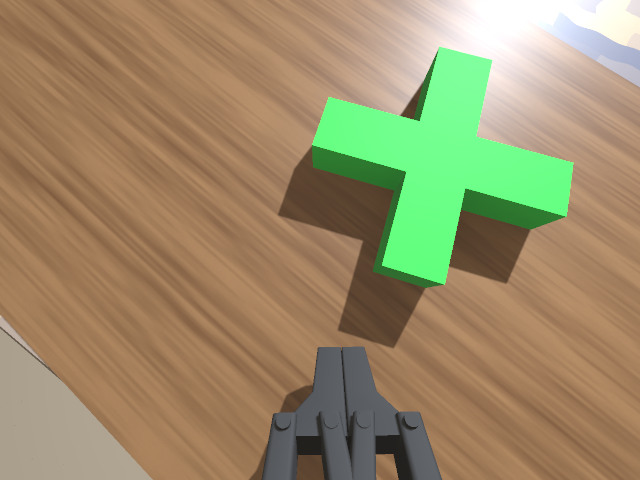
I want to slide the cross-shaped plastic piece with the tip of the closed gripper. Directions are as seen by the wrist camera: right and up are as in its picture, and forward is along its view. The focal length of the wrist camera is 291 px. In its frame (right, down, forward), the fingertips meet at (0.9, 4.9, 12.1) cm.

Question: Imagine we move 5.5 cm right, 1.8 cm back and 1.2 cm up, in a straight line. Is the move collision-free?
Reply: Yes.

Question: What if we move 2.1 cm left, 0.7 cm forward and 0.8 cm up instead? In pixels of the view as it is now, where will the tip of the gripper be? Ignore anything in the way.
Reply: (291, 332)
